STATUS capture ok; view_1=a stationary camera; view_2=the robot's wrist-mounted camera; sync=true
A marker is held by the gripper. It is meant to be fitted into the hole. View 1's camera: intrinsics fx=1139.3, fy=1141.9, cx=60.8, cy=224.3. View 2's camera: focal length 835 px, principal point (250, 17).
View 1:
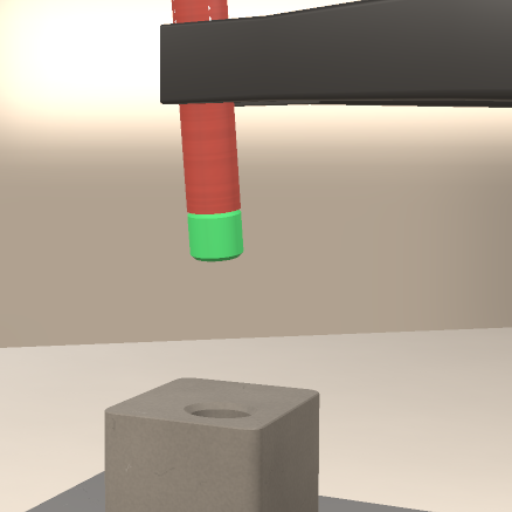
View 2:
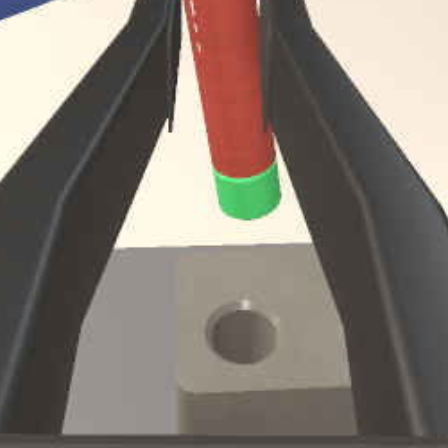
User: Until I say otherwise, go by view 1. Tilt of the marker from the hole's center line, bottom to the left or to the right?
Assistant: right
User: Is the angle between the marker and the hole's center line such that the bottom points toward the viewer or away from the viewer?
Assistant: away
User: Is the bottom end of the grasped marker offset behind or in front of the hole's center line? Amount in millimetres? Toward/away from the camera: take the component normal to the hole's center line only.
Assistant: 0.4 mm behind
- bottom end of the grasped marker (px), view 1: (217, 256)
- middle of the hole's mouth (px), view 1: (220, 409)
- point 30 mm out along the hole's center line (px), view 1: (221, 283)
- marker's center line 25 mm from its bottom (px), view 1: (209, 151)
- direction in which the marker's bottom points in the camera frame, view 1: [0.09, 0.98, 0.18]
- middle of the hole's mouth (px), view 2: (244, 331)
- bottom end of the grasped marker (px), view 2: (250, 201)
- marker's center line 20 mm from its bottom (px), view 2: (238, 120)
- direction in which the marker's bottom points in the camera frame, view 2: [0.12, 0.87, 0.48]
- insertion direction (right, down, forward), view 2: [-0.04, 0.87, 0.49]
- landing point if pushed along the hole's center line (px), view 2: (244, 327)
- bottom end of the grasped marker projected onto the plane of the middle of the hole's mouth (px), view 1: (216, 409)
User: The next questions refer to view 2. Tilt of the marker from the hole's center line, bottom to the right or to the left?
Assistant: right
